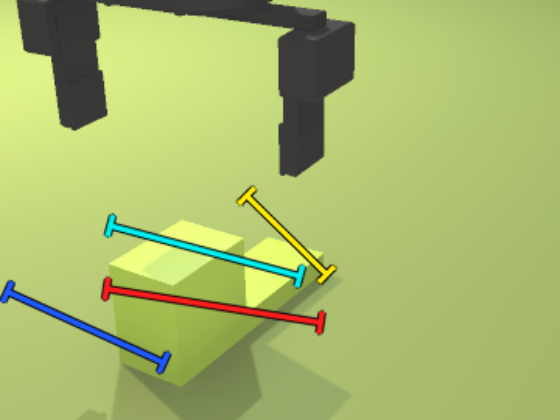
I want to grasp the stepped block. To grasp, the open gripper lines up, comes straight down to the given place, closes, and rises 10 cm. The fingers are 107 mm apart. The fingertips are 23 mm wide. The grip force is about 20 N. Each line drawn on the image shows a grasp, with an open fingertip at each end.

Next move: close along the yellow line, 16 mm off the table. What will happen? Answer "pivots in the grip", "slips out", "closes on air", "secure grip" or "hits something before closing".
closes on air
